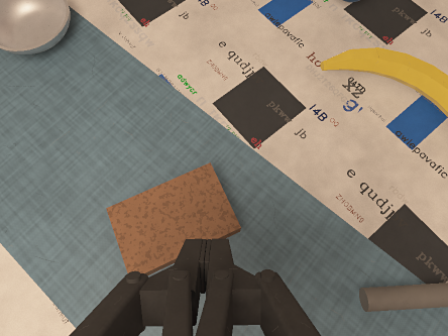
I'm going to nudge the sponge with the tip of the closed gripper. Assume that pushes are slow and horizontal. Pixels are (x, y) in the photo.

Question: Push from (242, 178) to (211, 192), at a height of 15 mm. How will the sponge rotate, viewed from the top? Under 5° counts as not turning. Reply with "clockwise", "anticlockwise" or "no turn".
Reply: no turn
